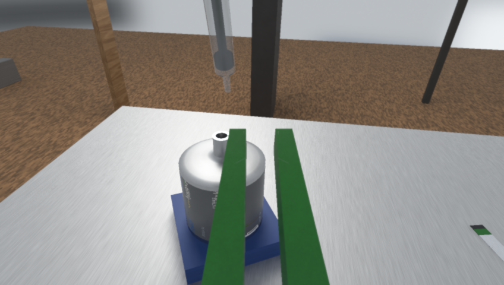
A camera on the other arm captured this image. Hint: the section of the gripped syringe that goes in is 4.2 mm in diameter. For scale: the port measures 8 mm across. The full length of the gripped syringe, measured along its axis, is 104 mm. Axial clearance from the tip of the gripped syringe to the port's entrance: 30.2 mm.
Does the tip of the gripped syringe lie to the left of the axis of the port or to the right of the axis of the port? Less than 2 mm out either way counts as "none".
right
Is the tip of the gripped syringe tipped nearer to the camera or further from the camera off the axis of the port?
further
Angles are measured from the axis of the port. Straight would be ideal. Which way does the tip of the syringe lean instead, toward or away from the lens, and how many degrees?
Away from the lens, 21°
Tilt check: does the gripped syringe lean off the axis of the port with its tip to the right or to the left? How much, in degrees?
right, 5 degrees
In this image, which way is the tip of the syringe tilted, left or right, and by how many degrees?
Right, 5 degrees
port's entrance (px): [221, 135]
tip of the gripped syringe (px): [227, 90]
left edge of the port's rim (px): [215, 135]
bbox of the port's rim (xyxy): [215, 132, 227, 138]
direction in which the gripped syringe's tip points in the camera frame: [0.03, 0.59, 0.80]
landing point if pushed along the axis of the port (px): [229, 135]
